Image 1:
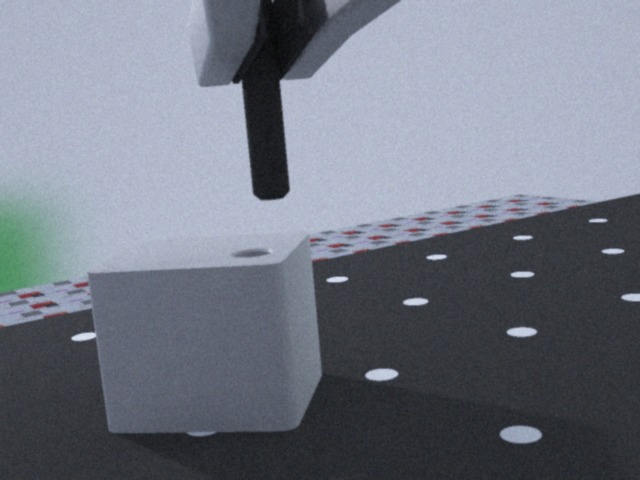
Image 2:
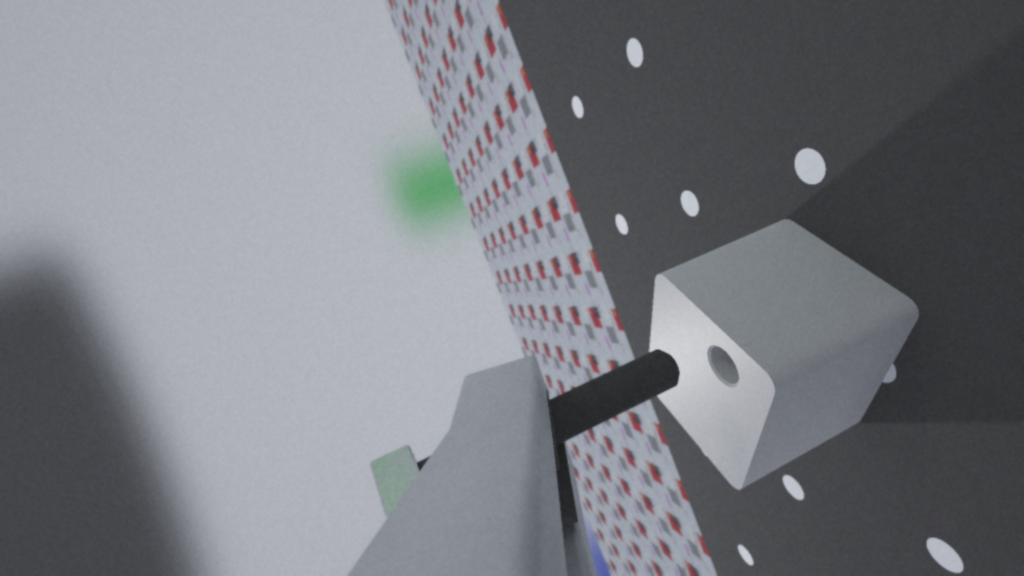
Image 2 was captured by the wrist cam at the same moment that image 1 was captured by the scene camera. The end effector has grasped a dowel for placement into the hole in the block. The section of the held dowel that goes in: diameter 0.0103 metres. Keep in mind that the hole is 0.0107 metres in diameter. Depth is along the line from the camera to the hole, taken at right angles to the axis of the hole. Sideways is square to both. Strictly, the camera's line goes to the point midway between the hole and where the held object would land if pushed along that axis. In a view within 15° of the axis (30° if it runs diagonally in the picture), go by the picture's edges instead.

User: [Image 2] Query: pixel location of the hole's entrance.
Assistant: [722, 366]
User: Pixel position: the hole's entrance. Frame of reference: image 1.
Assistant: [252, 252]
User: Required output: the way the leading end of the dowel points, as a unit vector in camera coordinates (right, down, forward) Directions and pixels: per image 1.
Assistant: [0.09, 0.98, 0.18]
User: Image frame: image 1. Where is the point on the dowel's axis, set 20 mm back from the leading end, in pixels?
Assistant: [265, 125]
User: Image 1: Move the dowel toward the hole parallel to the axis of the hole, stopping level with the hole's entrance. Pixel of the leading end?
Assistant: [277, 249]
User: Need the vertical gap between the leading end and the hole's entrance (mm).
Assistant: 14.3
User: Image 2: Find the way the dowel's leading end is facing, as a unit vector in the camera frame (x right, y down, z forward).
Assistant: [0.90, -0.37, 0.23]
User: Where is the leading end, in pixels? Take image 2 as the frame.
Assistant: [671, 364]
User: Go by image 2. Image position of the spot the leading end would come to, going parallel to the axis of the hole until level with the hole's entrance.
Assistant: [717, 342]
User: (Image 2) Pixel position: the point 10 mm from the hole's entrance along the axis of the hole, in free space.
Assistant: [691, 381]
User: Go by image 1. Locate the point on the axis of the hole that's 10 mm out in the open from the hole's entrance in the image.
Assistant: [248, 217]
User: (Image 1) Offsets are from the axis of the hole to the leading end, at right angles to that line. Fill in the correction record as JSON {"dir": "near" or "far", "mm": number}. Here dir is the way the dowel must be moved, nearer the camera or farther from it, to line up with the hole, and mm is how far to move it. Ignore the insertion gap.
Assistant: {"dir": "near", "mm": 1.4}
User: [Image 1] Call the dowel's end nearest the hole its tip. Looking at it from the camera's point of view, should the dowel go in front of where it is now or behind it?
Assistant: front
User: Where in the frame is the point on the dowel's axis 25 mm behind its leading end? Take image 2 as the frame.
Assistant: [584, 406]
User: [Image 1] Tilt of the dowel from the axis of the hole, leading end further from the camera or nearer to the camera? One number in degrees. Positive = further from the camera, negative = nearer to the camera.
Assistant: 0
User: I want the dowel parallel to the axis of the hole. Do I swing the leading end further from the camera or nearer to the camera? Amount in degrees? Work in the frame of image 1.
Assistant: 0°
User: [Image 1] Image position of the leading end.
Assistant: [272, 198]
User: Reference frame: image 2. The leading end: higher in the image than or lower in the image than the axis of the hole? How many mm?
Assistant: 5.8 mm higher
